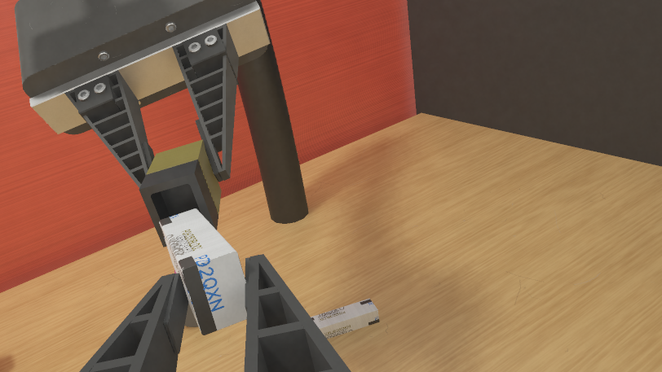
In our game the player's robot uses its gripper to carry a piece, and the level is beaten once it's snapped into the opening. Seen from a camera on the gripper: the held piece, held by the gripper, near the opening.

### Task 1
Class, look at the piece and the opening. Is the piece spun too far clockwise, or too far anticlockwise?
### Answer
clockwise
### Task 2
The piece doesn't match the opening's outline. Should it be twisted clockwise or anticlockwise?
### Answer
anticlockwise
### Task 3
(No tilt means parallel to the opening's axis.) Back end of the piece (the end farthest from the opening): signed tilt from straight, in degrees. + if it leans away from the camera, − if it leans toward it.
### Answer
-19°
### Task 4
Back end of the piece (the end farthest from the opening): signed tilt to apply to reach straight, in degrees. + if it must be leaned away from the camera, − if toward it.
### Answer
19°
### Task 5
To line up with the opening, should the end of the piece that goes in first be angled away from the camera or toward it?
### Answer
toward
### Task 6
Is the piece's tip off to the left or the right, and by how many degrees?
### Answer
The left, 10°
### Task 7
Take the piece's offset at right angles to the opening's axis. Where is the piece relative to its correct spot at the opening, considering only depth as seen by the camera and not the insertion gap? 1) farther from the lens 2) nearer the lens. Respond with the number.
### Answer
1
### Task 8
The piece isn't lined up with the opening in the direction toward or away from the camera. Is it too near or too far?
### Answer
Too far
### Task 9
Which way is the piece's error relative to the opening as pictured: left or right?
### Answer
Right
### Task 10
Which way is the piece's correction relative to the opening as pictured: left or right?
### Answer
Left
